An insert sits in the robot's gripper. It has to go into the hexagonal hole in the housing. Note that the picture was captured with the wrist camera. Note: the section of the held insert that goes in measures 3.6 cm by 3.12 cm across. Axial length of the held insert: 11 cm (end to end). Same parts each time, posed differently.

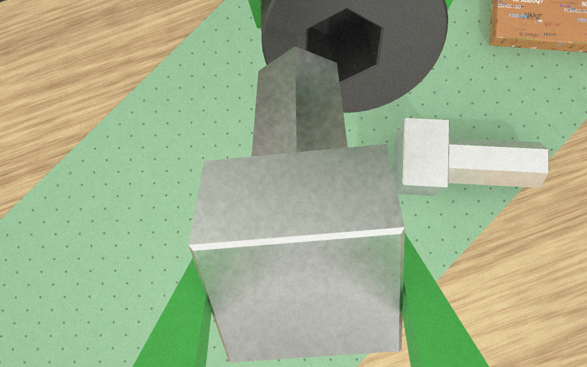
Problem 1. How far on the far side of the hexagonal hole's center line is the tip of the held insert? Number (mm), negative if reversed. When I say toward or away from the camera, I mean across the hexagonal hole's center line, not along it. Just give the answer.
-5.3
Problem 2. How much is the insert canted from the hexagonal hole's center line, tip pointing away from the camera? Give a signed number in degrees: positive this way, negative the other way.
5
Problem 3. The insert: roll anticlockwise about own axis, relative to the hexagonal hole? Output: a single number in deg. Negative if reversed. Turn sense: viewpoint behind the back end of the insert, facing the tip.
7
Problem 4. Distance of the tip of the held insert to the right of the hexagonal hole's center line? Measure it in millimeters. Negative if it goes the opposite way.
-20.6
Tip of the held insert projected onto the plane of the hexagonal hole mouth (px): [295, 46]
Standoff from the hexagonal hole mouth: 28.9 mm

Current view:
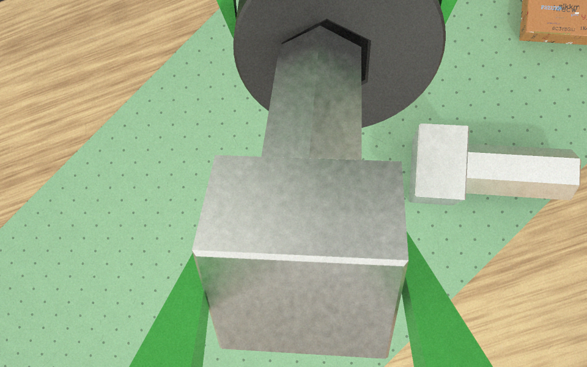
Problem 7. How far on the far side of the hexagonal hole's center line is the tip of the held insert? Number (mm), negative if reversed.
-0.6
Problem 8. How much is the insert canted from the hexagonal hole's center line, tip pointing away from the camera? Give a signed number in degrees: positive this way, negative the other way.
0
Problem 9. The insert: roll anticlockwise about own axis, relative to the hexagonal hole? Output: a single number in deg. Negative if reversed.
0
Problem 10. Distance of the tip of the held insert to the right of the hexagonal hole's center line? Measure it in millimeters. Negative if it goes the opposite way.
-2.2
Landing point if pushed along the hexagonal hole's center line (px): [320, 62]
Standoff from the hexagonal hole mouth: 1.3 mm

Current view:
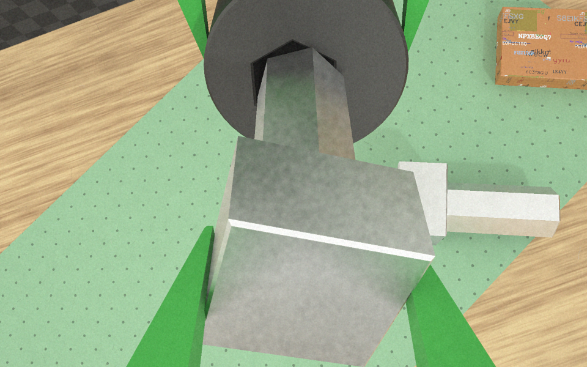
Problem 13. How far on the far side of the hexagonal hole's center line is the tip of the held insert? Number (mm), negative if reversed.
0.1
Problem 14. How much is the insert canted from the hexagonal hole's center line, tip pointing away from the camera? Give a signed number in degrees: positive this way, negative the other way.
0
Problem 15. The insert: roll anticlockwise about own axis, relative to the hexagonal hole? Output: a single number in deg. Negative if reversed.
-17
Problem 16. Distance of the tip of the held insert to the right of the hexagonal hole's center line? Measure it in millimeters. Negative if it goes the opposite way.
2.4
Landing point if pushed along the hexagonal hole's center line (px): [300, 83]
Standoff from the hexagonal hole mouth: 0.8 mm

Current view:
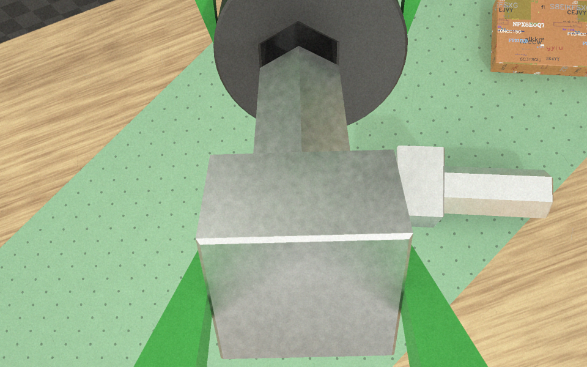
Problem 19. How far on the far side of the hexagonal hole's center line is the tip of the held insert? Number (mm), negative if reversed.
0.0
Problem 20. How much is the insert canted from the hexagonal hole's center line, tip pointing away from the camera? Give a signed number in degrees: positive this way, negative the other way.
0
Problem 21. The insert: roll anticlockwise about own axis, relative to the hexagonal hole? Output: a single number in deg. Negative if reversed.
0
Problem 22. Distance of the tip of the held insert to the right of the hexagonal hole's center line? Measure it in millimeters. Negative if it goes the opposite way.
0.0
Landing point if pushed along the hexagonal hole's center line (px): [299, 64]
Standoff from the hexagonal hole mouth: 17.0 mm
